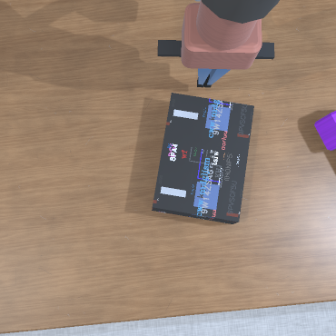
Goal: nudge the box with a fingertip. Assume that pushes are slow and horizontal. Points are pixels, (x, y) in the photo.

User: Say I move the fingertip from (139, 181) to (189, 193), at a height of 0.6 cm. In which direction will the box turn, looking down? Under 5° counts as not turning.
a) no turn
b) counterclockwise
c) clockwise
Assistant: b
